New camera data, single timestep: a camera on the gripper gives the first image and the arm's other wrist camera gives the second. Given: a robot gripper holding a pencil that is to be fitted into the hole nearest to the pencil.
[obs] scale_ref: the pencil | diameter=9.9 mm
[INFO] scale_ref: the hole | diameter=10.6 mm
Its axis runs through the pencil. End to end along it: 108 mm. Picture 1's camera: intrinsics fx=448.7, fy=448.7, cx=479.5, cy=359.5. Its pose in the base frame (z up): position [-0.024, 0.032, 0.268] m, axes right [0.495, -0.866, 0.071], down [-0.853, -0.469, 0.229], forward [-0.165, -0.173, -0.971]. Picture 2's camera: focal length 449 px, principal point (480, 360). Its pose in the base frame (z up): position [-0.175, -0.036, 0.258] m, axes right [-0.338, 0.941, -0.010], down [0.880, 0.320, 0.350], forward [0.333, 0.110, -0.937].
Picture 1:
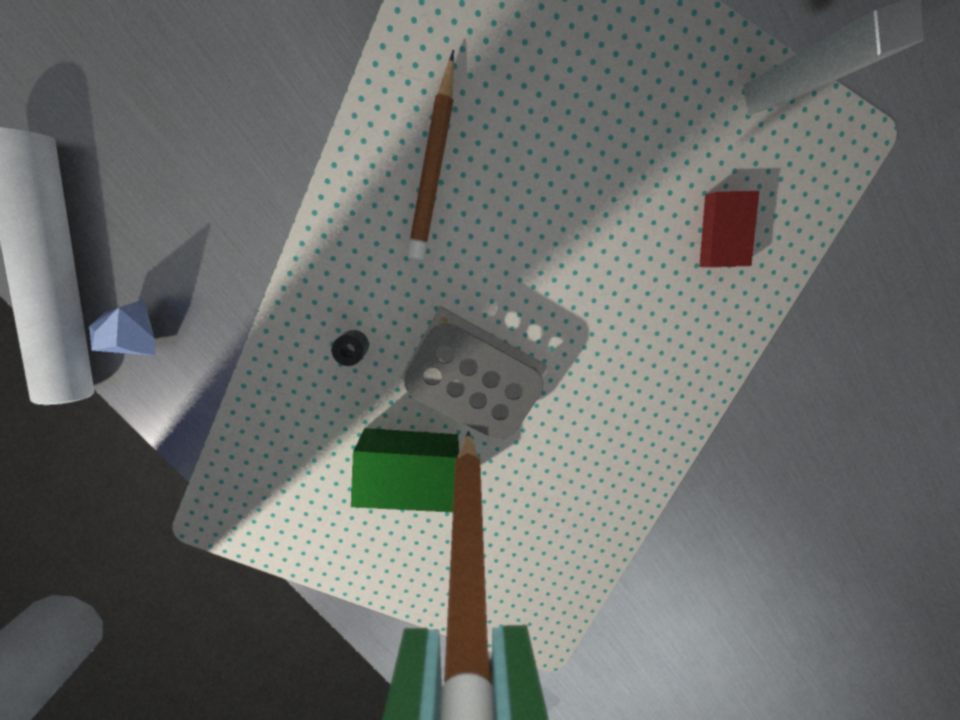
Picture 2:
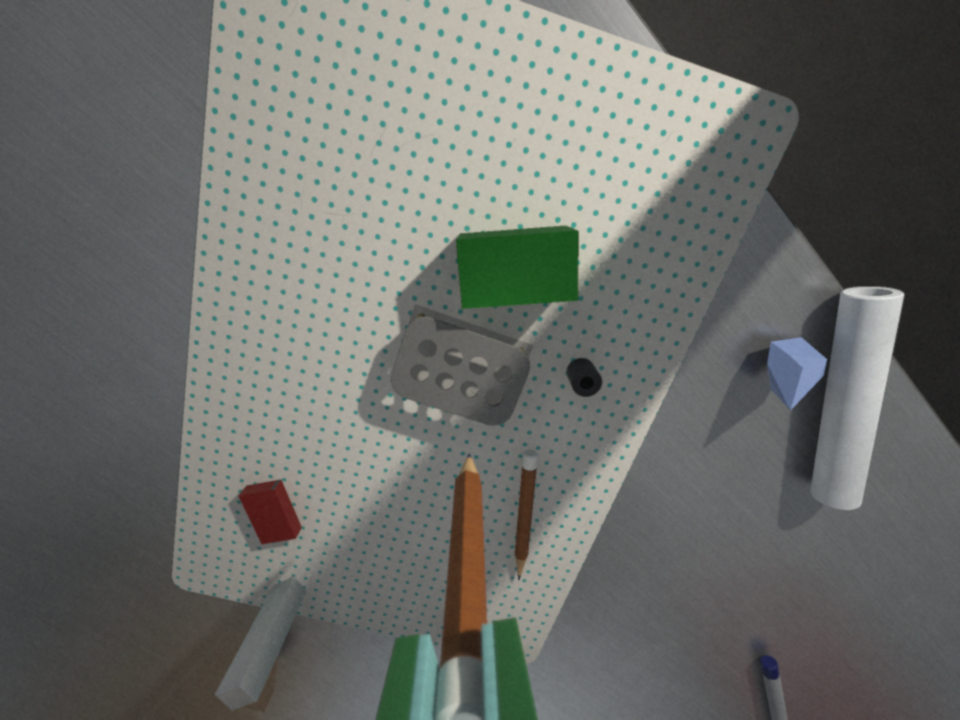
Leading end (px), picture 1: (468, 431)
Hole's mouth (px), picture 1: (468, 367)
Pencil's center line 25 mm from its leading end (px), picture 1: (468, 468)
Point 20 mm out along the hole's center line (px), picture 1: (468, 379)
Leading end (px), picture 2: (469, 454)
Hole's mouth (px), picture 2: (469, 389)
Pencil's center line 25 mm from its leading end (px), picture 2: (468, 485)
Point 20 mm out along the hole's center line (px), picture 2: (469, 402)
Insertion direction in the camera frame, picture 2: [-0.02, -0.27, 0.96]
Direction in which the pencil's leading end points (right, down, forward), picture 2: [-0.02, -0.22, 0.98]
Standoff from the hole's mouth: 79.2 mm
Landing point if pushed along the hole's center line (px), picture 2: (469, 389)
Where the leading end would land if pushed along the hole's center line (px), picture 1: (468, 367)
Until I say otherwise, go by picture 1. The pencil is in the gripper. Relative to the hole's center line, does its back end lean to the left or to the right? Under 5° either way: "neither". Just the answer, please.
neither
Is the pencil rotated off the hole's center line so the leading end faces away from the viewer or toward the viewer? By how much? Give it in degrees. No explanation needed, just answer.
2.8° toward
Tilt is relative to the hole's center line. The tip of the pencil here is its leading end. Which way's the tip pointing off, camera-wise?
Toward the camera.
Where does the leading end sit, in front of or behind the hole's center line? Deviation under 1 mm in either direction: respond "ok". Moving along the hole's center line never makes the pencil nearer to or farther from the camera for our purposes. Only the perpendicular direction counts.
ok
